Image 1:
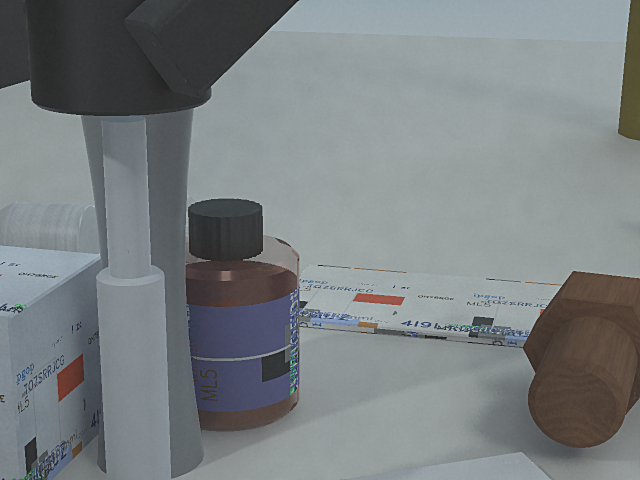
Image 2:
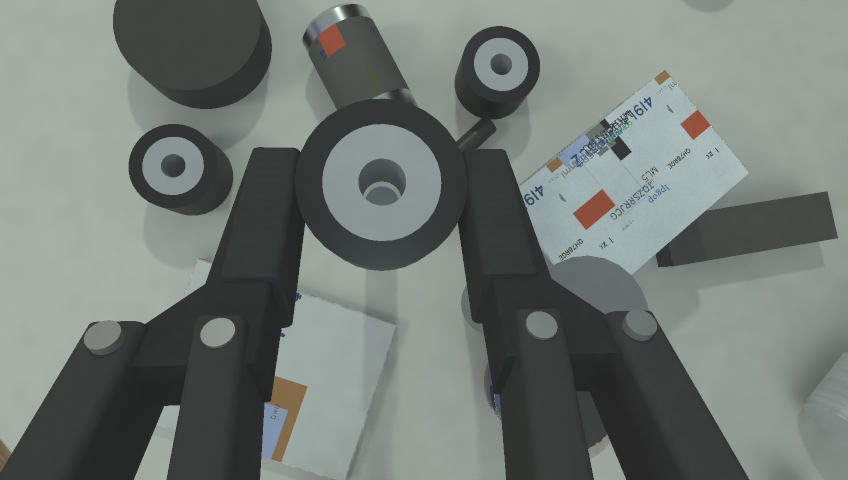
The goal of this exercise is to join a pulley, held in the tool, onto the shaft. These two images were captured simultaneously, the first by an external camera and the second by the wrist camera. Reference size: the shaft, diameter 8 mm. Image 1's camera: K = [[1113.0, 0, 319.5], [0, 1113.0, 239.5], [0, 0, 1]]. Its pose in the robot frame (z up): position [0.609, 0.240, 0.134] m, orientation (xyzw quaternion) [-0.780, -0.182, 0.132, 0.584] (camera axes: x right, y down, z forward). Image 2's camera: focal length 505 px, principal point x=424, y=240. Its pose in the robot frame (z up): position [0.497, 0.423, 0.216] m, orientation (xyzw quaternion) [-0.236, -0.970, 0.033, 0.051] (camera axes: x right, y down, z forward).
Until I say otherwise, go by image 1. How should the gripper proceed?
It's lined up and straight, so push it straight on.
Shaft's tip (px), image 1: x=123, y=118
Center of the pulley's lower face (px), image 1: x=122, y=101
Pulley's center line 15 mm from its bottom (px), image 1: x=119, y=17
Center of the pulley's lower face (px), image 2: x=382, y=200
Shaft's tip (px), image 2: x=382, y=203
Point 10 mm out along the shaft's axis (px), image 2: x=382, y=195
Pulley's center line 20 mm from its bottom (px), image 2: x=382, y=183
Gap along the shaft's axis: 3.2 mm
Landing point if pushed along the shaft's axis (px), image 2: x=382, y=203
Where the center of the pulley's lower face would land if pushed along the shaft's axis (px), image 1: x=123, y=118
